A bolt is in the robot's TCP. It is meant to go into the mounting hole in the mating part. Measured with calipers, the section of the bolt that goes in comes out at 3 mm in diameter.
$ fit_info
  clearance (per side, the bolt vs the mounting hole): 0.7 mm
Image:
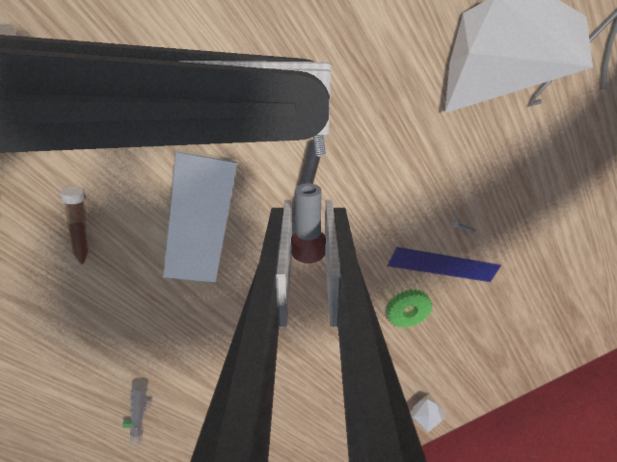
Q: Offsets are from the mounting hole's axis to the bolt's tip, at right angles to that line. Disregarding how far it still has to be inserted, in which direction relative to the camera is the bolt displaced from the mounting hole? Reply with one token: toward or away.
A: away

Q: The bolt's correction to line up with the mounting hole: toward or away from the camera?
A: Toward

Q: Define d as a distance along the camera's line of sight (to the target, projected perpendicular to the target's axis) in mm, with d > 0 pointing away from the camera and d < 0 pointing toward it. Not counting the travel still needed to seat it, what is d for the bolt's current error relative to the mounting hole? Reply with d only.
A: 7.8

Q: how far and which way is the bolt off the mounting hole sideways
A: 3.4 mm right

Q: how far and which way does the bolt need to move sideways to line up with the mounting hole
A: 3.4 mm left

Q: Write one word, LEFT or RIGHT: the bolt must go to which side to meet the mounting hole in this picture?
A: LEFT

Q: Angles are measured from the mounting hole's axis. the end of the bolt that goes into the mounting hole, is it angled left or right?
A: right

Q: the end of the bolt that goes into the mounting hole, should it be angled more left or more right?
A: left
